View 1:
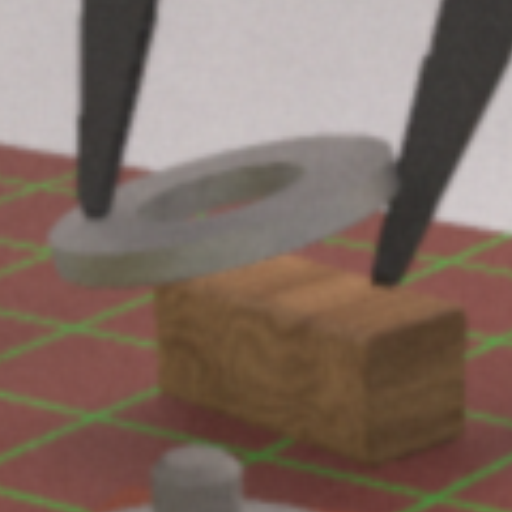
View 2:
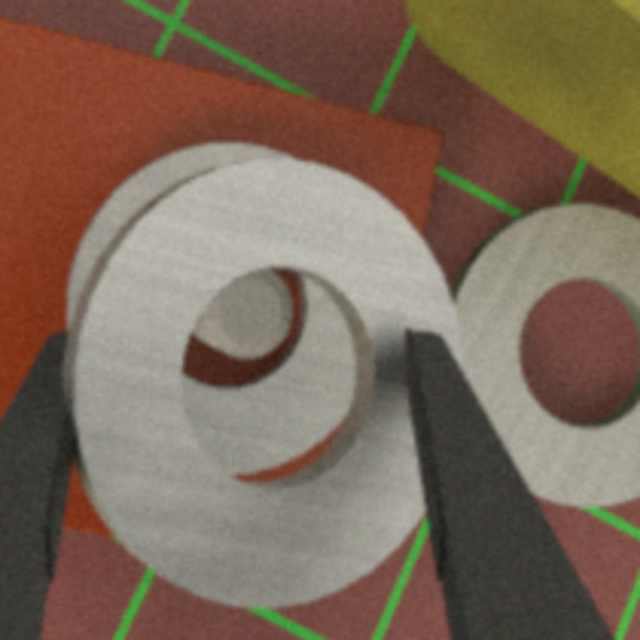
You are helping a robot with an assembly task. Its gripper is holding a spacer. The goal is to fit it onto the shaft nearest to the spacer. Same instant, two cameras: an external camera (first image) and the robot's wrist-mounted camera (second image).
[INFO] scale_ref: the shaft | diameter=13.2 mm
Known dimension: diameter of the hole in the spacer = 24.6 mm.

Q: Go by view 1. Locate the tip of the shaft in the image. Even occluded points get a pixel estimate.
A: [195, 457]

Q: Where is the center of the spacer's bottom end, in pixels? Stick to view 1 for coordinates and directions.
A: [227, 226]

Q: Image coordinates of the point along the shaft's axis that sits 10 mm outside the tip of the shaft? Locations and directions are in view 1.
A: [192, 389]

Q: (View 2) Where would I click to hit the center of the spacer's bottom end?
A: [263, 371]

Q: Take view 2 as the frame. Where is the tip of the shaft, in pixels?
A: [250, 311]

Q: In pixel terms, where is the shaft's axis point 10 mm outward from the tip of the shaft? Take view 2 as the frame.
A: [265, 315]

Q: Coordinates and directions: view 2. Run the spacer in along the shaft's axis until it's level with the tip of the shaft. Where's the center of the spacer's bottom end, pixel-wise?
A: [215, 348]

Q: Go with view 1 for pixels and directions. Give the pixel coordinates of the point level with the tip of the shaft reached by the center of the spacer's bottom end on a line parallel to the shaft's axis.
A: [235, 446]

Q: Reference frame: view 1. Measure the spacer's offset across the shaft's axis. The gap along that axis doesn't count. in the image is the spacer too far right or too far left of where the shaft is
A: too far right

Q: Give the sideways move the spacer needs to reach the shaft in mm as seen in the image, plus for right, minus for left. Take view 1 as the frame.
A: -5.9 mm

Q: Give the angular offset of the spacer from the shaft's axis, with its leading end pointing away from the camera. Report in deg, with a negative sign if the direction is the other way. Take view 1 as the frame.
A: -2.2

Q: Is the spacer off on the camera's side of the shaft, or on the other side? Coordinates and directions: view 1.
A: the other side

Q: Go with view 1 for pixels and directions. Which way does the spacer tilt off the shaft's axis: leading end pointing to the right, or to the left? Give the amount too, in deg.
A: 11.8° right

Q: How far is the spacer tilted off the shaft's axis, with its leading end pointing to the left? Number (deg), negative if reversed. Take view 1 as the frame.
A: -11.8
